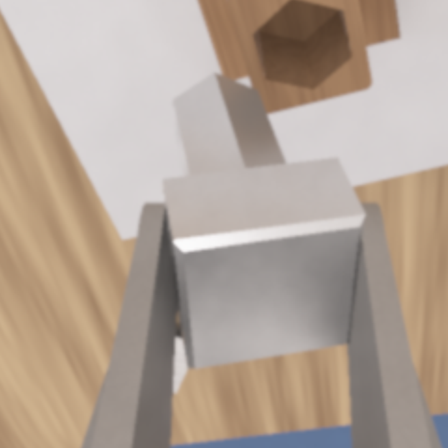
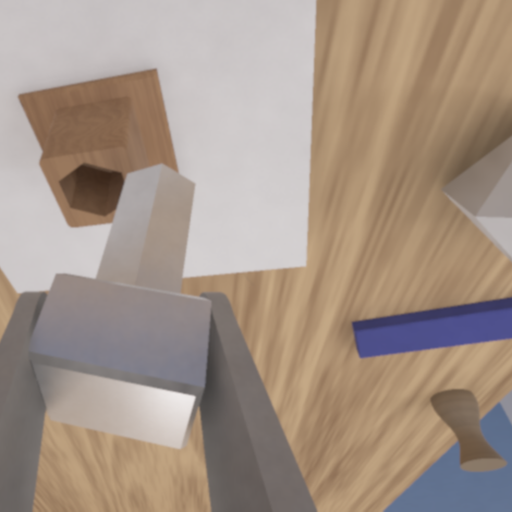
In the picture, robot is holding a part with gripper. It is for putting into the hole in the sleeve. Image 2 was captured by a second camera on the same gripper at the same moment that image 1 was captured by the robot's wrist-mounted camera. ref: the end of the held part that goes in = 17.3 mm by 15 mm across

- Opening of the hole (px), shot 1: (303, 46)
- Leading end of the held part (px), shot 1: (216, 116)
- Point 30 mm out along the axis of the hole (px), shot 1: (323, 146)
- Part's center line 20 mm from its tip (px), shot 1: (236, 182)
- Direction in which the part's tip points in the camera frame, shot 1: [-0.20, -0.66, 0.72]
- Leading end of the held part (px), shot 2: (160, 192)
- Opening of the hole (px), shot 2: (94, 191)
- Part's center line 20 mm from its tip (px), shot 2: (144, 264)
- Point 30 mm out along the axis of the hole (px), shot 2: (77, 291)
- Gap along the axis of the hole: 8.5 mm
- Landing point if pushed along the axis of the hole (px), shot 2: (160, 168)
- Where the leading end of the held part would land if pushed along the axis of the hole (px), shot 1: (215, 90)

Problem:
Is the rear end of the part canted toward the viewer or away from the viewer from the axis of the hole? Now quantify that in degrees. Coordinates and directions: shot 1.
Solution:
1° toward

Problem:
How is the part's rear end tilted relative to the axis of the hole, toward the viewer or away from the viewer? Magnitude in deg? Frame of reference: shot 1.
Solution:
1° toward

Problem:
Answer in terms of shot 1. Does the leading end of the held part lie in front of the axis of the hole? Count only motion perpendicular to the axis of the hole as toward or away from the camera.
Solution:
No

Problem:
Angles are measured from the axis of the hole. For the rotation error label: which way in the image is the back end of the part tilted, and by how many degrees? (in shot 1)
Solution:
Right, 8°

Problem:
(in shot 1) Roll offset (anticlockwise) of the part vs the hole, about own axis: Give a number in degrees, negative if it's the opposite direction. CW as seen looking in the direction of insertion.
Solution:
-14

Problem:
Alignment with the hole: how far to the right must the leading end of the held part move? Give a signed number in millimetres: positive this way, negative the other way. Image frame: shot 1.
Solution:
+16.7

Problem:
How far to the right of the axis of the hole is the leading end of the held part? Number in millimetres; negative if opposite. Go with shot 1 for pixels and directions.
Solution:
-16.7

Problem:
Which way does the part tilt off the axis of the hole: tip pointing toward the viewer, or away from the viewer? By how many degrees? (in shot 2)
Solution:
3° toward

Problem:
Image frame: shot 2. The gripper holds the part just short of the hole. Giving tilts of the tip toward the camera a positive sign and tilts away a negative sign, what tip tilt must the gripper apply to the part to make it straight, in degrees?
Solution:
-3°
